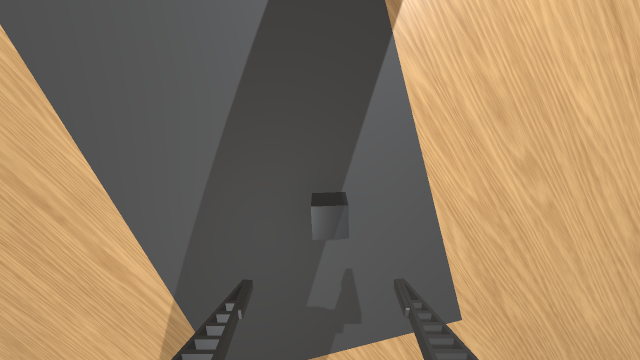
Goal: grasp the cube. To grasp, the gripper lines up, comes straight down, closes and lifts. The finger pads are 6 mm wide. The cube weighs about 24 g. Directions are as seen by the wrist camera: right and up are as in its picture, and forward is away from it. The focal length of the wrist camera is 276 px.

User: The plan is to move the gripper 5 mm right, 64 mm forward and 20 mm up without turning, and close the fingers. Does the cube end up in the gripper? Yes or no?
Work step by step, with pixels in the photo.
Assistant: Open fingertips: (278, 229) and (378, 228)
Their height above the table: 34 mm
Way in: clear.
Between the pads: nothing. They close 4 mm short of it.
Answer: No
